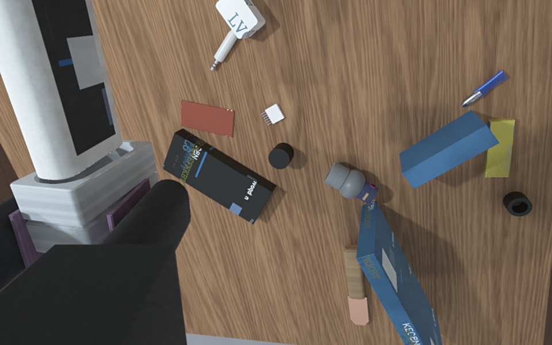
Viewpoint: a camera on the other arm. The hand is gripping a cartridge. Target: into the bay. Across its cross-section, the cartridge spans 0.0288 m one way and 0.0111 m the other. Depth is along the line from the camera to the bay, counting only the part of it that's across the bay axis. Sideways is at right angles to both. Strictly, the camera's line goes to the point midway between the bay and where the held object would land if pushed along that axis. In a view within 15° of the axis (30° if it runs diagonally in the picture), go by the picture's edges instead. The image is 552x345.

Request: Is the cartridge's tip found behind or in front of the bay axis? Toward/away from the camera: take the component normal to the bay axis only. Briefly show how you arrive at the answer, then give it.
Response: Tip at (85, 158), bay at (90, 159)
Gap along the axis ≈ 1.4 mm
Pushed straight in, it lands at (86, 162)
Its miss has a component of 2.0 px toward the viewer
Scale that way ≈ 1.07 px/mm
Offset = 2.0 / 1.07 = 1.9 mm
Answer: in front
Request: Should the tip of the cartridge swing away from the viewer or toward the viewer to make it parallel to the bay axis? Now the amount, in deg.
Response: toward, 2°
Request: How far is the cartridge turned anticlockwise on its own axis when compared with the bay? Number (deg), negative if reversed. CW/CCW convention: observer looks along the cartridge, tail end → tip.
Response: 3
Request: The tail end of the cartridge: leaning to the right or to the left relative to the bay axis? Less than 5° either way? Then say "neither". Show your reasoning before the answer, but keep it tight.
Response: Tip at (85, 158)
30 mm back along its center line: (55, 54)
If it were straight, that would be at (55, 53)
The difference has a component of 0.1 px to the right
At about 4.44 px/mm, that's 0.1 / 4.44 = 0.0 mm
Its tail end leans asin(0.0 / 30) = 0° that way
Answer: neither
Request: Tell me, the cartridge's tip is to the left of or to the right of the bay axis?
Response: left
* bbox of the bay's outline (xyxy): [39, 142, 133, 182]
